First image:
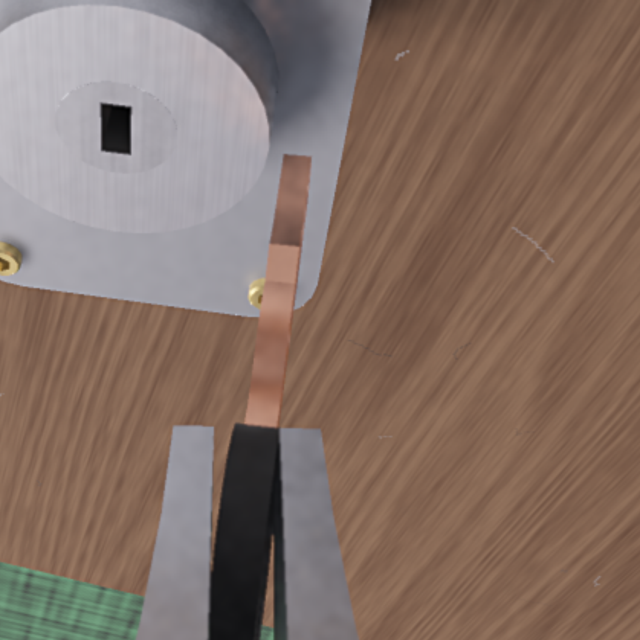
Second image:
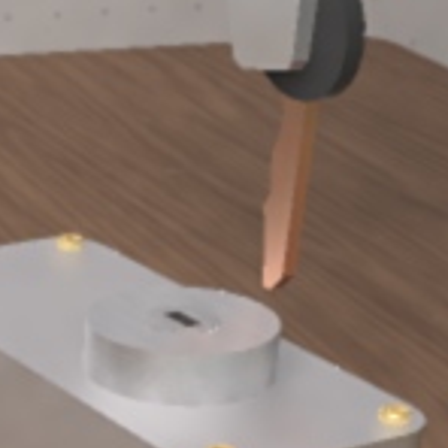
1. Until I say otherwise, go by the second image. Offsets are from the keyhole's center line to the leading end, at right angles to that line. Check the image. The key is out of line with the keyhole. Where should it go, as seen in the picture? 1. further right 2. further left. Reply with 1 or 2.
2
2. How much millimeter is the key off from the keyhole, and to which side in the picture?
13.8 mm to the right
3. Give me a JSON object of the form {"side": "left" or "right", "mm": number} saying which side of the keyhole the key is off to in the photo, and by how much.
{"side": "right", "mm": 13.8}
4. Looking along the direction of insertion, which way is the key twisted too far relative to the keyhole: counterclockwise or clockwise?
counterclockwise
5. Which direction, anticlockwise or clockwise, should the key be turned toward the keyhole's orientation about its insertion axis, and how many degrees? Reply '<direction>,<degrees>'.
clockwise,4
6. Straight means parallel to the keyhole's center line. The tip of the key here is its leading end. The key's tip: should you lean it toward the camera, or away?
toward
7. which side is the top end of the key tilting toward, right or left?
right
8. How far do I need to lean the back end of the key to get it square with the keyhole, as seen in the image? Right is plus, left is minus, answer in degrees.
-3°
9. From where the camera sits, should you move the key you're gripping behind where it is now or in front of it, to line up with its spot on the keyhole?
In front
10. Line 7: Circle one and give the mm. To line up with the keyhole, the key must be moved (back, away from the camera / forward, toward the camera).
Forward, toward the camera, 11.9 mm
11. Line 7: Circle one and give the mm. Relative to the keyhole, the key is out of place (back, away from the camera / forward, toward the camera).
Back, away from the camera, 11.9 mm
